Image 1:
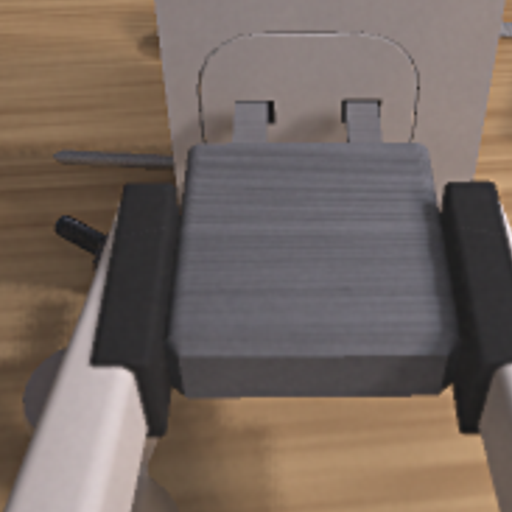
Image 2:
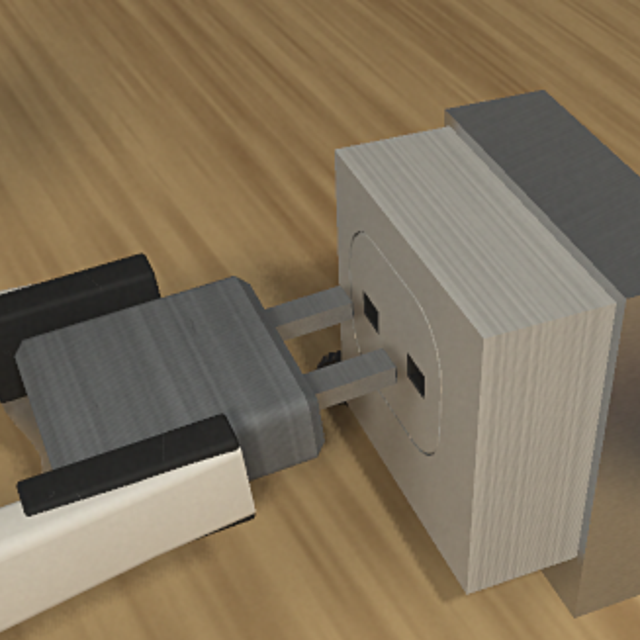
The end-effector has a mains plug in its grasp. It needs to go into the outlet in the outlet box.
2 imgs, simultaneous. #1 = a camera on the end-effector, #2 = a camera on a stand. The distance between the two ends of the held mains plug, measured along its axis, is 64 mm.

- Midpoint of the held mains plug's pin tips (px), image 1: (306, 108)
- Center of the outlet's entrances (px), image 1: (308, 112)
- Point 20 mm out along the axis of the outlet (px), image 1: (310, 170)
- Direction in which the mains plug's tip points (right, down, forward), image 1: [-0.01, -0.73, 0.68]
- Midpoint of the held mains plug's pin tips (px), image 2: (369, 332)
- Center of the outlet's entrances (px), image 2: (392, 343)
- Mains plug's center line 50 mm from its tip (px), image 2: (119, 414)
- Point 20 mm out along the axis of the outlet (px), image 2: (297, 368)
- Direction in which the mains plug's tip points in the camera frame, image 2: [0.91, -0.33, 0.26]
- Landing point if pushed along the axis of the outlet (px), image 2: (391, 326)
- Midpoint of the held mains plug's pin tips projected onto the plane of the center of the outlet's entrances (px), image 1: (306, 96)
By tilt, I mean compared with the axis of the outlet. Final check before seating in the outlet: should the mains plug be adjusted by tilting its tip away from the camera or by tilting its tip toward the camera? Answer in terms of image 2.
It should be adjusted by tilting its tip 3.5° away from the camera.
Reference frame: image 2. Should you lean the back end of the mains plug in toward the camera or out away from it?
toward
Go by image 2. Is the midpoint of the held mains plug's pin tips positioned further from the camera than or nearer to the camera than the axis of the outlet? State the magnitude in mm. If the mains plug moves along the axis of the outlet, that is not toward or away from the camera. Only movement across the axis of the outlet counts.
Nearer, 2.1 mm
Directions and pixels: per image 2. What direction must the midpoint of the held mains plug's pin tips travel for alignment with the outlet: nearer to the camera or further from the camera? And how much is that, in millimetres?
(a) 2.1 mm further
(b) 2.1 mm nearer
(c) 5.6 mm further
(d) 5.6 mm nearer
a
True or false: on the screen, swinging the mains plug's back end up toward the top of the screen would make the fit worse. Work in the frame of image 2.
False
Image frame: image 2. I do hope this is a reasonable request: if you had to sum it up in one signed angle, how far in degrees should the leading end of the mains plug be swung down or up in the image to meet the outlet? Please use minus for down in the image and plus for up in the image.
-3.5°
